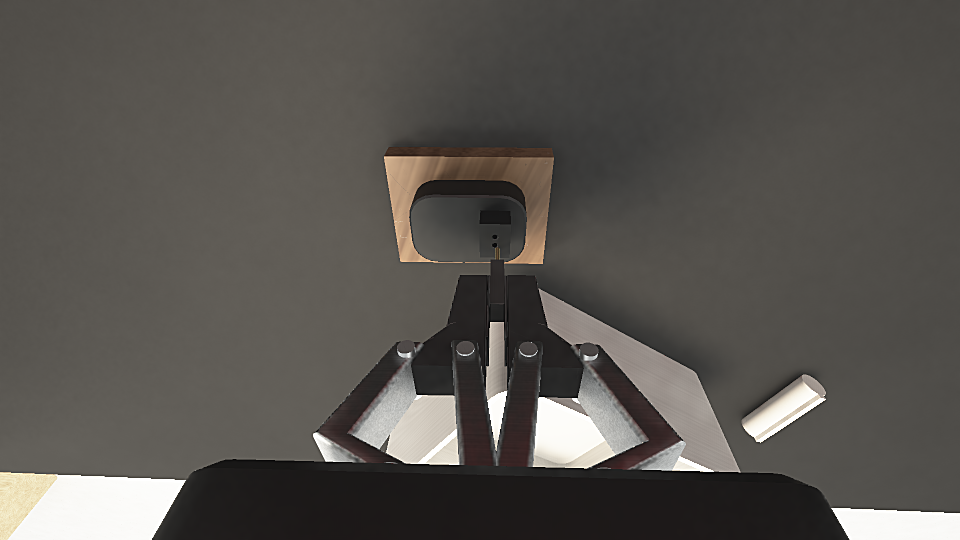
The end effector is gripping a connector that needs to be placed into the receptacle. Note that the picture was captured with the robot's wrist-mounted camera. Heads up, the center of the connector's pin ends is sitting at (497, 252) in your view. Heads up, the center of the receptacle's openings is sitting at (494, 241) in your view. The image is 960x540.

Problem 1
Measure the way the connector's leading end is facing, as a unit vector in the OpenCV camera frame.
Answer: [0.04, -0.62, 0.78]
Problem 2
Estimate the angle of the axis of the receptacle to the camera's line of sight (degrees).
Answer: 34.5°
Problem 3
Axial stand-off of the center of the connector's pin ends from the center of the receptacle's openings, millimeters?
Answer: 0 mm
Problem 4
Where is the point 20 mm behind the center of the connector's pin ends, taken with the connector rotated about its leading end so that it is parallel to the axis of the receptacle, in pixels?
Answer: (497, 289)
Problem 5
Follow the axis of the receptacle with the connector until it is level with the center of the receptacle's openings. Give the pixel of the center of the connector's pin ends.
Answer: (497, 252)
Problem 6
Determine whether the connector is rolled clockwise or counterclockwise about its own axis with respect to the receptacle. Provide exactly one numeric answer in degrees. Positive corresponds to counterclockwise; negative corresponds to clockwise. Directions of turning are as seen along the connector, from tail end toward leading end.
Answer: 0.7
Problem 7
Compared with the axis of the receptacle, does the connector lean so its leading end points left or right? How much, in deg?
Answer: 0.0°
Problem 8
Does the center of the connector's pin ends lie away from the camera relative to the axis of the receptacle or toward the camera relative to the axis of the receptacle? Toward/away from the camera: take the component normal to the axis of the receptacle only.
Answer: Away
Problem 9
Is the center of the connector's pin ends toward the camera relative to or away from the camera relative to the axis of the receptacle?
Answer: Away
